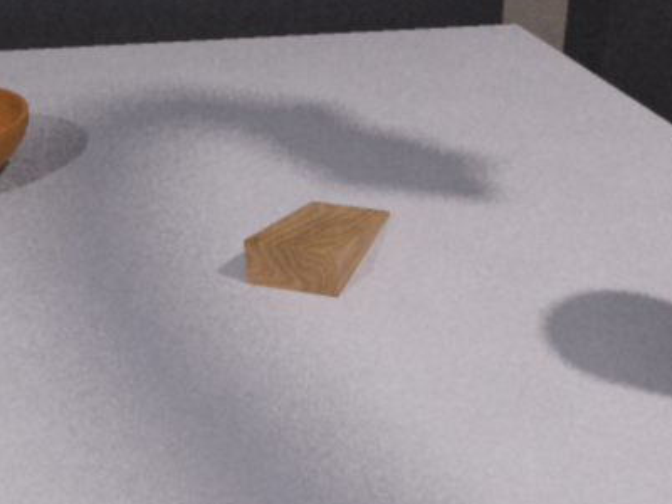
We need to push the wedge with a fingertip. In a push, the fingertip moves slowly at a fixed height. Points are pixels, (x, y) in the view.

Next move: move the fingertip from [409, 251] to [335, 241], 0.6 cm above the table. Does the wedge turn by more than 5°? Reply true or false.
true
